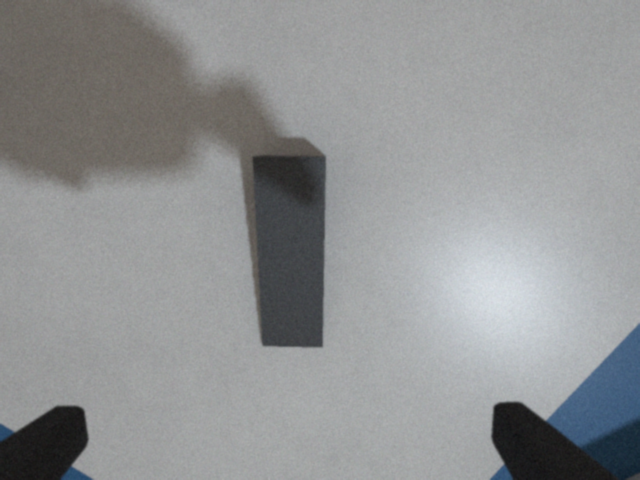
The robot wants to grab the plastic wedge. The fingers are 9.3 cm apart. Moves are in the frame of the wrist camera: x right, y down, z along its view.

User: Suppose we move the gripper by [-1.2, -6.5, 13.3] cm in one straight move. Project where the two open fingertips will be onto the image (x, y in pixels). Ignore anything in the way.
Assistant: [196, 199] and [372, 196]

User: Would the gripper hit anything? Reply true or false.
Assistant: true

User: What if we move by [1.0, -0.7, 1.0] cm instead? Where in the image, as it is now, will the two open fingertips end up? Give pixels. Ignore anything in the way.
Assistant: [145, 380] and [514, 376]

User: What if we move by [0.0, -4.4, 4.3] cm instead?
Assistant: [155, 235] and [440, 230]

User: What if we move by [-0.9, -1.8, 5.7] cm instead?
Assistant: [144, 308] and [403, 304]

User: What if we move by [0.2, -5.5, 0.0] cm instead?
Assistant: [97, 185] and [502, 178]

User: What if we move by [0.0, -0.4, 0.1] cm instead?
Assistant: [90, 406] and [489, 403]

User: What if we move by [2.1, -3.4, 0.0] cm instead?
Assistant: [177, 277] and [584, 272]
